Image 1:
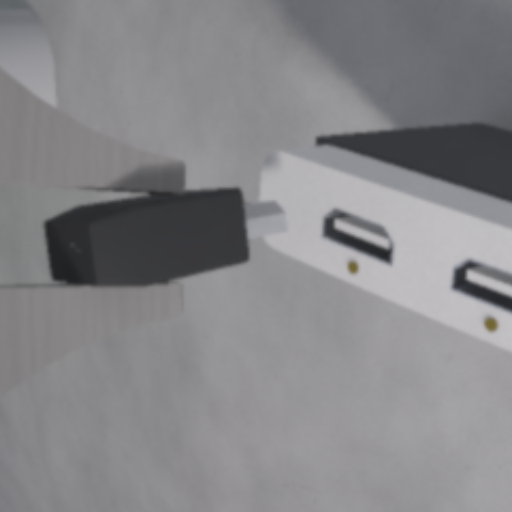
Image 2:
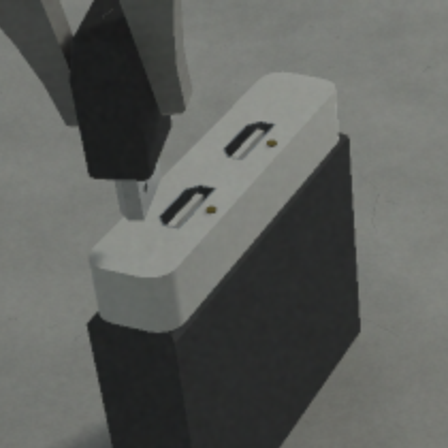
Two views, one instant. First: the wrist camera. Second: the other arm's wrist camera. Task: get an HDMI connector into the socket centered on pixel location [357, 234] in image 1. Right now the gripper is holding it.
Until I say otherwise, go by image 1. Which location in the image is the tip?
(258, 215)
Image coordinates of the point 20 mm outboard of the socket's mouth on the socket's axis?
(254, 259)
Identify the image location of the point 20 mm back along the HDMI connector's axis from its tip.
(147, 236)
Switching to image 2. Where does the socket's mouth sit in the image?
(185, 205)
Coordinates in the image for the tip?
(140, 199)
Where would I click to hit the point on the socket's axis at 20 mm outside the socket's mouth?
(170, 104)
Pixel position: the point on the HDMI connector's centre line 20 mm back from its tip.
(121, 92)
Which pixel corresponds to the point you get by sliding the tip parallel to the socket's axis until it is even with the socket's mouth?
(147, 242)
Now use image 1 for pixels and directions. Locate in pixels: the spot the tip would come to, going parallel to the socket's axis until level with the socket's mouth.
(299, 208)
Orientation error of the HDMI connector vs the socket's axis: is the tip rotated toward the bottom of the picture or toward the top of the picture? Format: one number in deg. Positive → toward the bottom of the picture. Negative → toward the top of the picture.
0
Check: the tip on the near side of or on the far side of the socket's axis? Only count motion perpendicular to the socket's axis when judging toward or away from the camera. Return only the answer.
Far side
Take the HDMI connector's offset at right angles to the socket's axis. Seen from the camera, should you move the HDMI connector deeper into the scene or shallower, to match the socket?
Shallower
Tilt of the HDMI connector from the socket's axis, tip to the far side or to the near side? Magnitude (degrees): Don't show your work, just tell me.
1 degree to the near side
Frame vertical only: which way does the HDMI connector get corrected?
Toward the bottom
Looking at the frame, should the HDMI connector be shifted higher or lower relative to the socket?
Lower
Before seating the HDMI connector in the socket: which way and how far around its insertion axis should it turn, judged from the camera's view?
clockwise 16°
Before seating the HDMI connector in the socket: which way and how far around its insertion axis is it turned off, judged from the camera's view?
counterclockwise 16°
